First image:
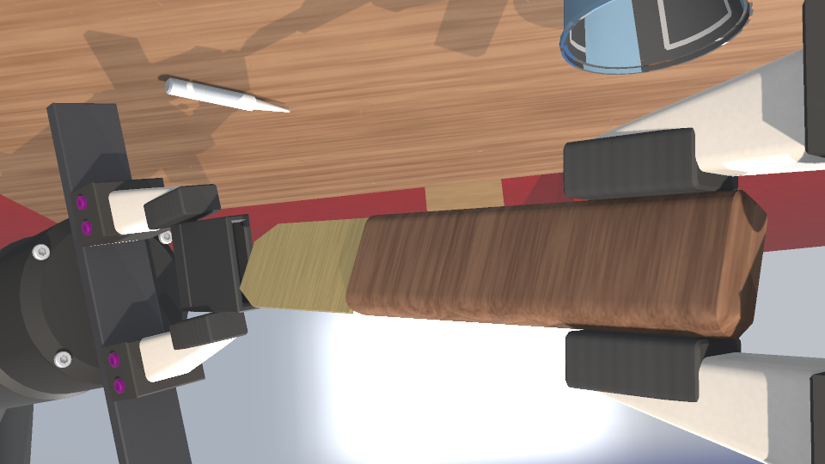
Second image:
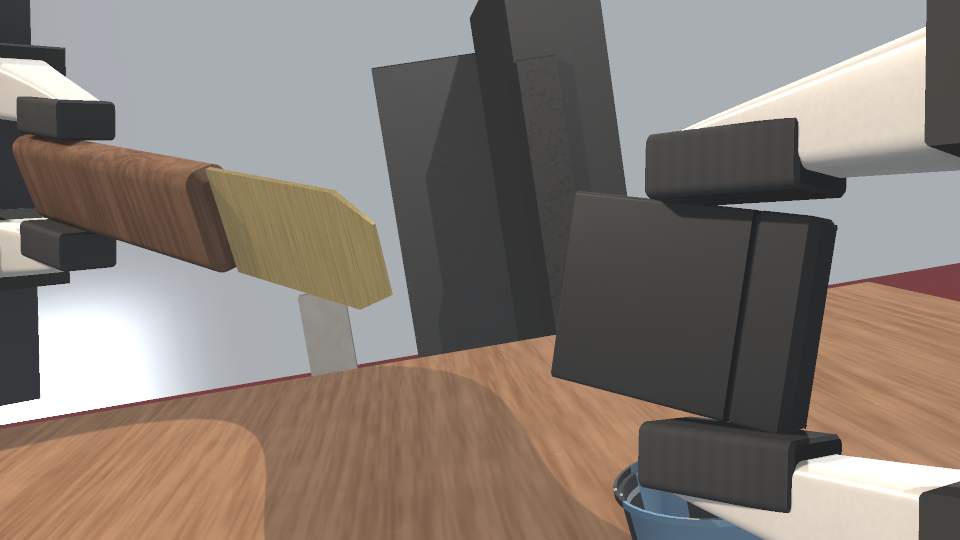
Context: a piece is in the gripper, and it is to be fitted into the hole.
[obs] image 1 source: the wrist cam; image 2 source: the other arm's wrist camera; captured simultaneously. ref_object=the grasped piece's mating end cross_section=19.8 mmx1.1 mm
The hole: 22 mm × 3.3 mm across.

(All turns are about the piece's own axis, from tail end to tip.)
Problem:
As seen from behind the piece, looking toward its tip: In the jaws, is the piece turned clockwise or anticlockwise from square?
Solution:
clockwise

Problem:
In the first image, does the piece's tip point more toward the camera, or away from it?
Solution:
away

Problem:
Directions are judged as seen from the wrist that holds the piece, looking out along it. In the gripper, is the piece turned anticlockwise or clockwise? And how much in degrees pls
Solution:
clockwise, 20 degrees

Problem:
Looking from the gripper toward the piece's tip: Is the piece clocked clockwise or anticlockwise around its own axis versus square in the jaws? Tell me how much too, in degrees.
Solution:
clockwise, 20 degrees

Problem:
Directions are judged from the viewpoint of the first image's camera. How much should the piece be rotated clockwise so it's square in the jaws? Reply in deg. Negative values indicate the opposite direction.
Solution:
-20
